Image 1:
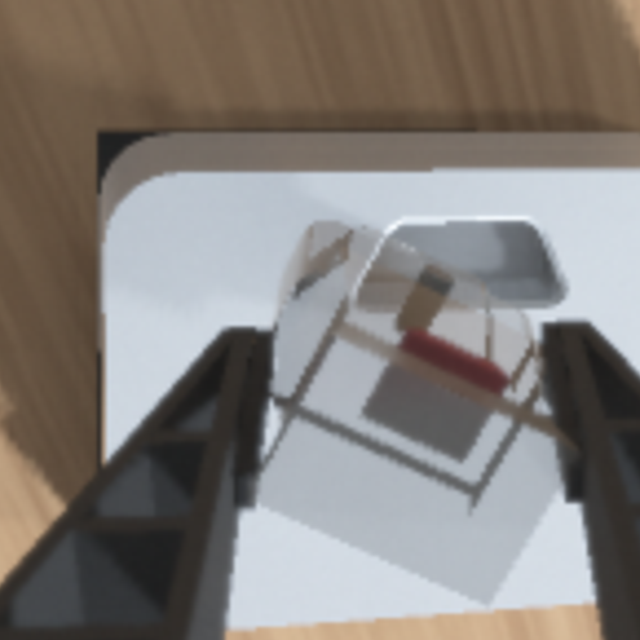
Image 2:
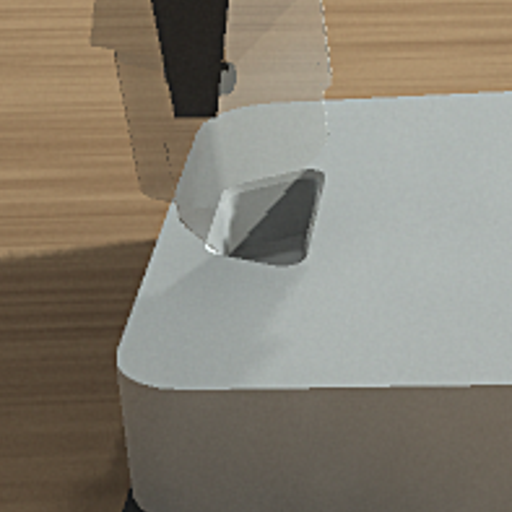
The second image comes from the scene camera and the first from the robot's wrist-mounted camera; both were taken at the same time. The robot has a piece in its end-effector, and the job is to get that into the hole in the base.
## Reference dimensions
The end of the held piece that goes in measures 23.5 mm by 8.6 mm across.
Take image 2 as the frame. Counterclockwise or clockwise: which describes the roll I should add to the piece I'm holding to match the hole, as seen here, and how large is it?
Counterclockwise, 24°.

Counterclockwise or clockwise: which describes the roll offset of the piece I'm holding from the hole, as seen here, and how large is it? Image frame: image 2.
Clockwise, 24°.

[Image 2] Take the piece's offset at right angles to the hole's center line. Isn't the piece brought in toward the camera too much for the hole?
Yes

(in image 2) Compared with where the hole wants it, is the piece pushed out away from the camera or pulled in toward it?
Pulled in

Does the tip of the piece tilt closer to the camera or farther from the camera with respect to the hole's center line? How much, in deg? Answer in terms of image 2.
farther, 12°

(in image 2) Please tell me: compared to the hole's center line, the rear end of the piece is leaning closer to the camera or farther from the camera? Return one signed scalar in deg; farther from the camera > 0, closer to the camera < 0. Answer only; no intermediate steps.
-12
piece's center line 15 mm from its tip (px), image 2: (228, 76)

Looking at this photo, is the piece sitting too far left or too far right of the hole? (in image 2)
It's sitting too far left.
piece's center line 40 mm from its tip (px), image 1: (411, 436)
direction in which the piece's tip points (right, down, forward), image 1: [-0.03, -0.33, 0.94]
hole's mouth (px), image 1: (463, 264)
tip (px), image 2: (246, 191)
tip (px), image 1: (407, 283)

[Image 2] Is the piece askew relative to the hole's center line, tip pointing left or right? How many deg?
right, 3°

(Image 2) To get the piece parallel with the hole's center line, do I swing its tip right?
no
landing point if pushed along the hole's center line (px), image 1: (394, 262)
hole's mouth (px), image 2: (264, 216)
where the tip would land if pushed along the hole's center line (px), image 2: (252, 248)
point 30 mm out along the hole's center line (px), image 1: (536, 368)
